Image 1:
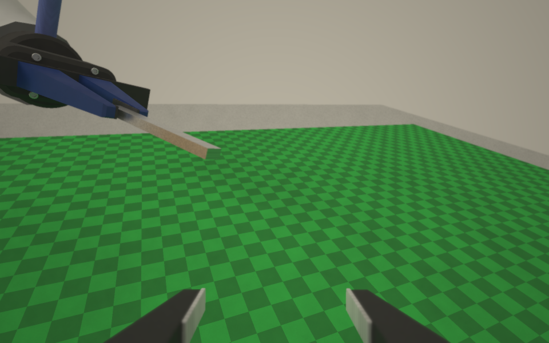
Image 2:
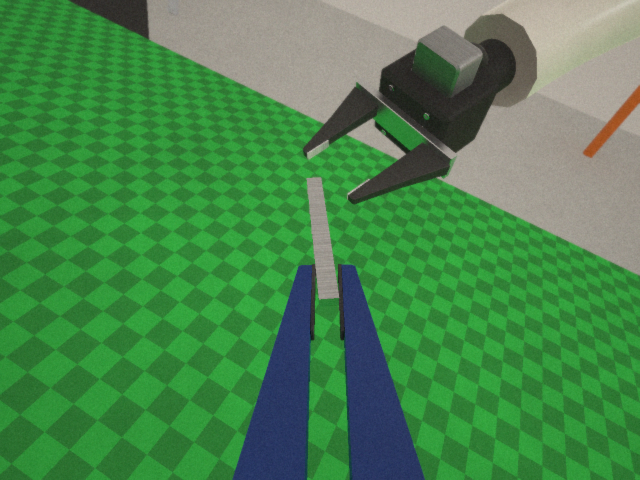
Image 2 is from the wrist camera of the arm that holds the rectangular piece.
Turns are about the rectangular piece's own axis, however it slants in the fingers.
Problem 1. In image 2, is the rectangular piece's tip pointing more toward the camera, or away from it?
Away
